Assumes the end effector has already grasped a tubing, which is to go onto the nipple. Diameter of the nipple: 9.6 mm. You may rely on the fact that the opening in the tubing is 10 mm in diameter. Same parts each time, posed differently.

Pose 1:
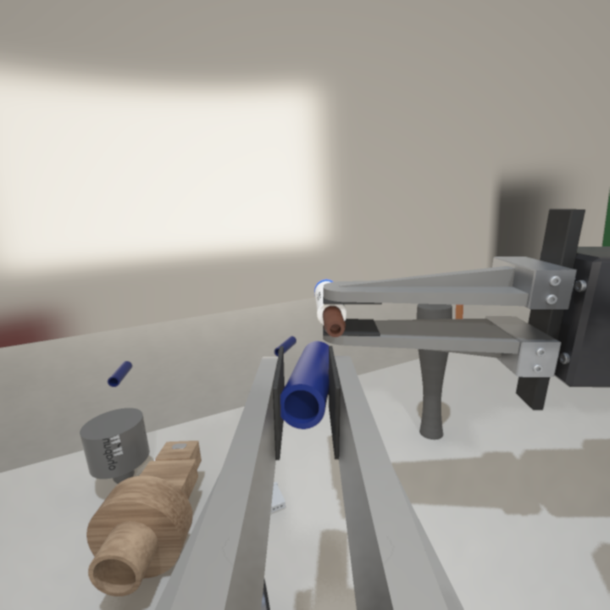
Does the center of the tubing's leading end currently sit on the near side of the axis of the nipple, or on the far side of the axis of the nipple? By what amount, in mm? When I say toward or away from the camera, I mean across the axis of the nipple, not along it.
8.3 mm to the far side

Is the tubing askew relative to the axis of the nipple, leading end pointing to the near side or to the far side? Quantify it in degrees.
9° to the far side

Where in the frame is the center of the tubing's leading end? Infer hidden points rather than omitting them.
(318, 356)

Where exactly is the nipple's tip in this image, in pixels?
(335, 329)

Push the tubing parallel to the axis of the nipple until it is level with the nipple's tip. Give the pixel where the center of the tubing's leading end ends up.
(317, 350)

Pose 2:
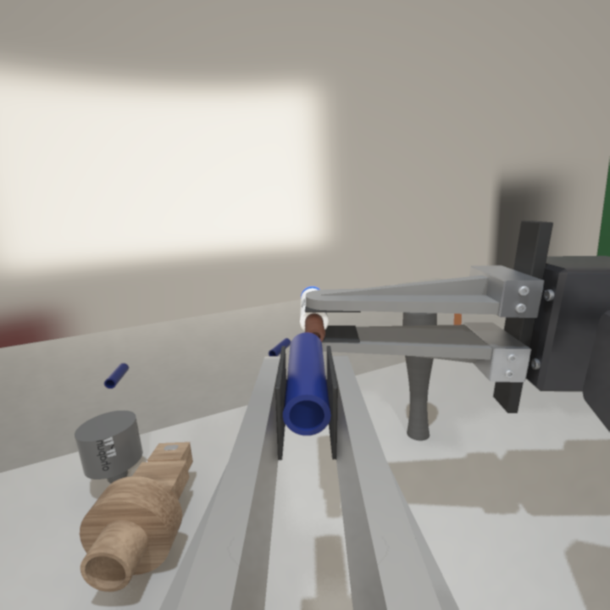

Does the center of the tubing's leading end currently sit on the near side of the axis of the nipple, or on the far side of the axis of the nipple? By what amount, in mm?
0.2 mm to the near side

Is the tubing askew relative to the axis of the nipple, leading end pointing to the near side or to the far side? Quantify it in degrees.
0°

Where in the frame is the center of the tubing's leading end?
(306, 347)

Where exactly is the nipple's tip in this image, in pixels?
(315, 336)

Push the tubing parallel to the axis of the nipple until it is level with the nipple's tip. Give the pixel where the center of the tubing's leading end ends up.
(306, 336)

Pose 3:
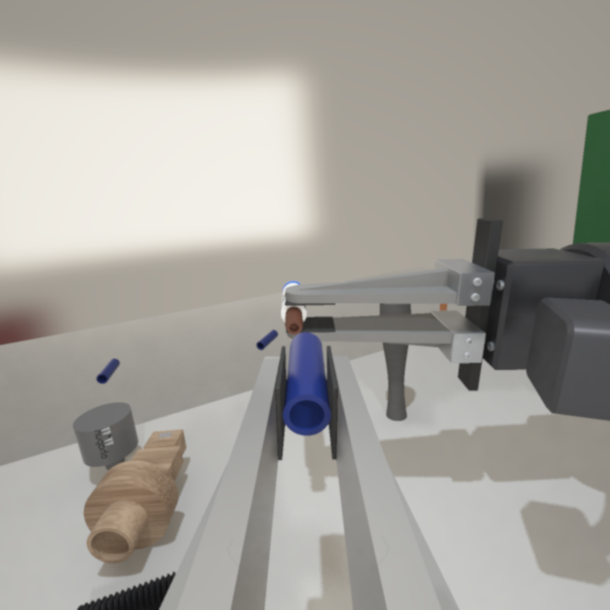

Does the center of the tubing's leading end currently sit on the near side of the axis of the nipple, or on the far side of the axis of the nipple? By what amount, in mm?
2.6 mm to the near side

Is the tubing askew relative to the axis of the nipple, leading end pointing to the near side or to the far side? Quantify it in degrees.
2° to the far side

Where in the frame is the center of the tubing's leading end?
(306, 347)

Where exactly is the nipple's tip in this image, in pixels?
(294, 327)

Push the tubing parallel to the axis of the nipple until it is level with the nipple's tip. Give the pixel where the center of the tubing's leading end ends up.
(303, 322)

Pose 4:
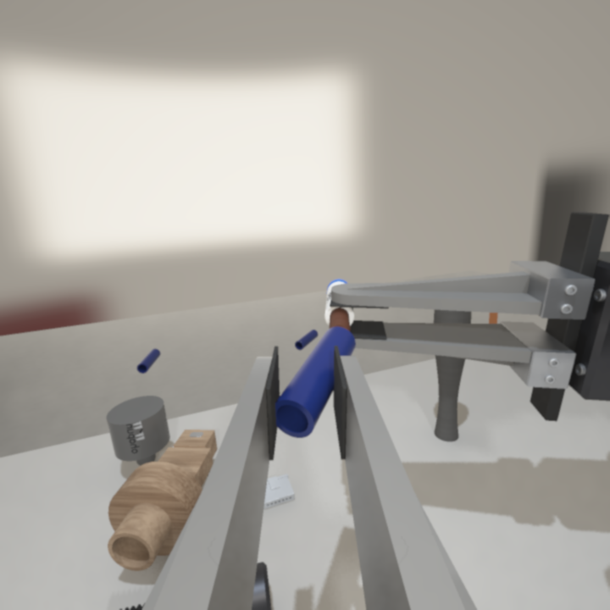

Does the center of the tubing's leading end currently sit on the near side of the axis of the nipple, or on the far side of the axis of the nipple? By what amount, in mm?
0.1 mm to the near side

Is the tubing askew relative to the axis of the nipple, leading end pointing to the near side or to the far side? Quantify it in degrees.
5° to the near side

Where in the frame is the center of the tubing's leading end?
(339, 341)

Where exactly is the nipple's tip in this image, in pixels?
(339, 332)

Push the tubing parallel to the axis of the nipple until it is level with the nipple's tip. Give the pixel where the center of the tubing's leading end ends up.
(339, 332)

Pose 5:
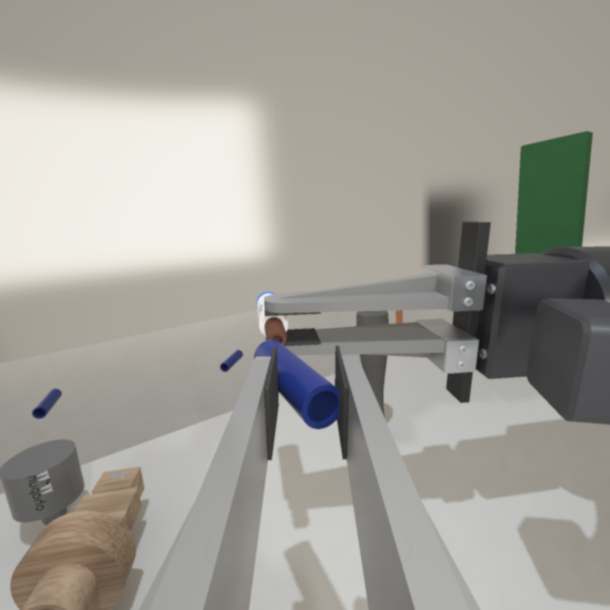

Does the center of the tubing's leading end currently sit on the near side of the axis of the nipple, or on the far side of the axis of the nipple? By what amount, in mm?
2.1 mm to the far side

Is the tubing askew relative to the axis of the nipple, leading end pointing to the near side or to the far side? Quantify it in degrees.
1° to the far side

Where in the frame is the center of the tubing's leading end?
(269, 355)

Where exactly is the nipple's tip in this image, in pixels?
(277, 340)

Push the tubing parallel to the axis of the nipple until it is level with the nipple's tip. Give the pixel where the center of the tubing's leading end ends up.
(268, 346)

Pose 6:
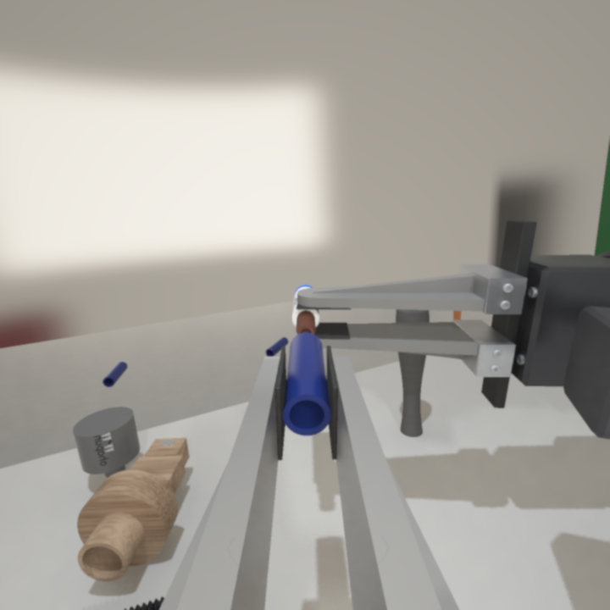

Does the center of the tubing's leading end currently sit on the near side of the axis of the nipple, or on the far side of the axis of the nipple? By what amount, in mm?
0.0 mm

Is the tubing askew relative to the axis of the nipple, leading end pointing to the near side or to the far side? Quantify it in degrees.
0°

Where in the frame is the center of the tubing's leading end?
(306, 347)

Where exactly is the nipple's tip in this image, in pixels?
(306, 333)

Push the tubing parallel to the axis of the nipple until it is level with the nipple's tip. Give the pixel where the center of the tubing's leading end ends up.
(306, 333)
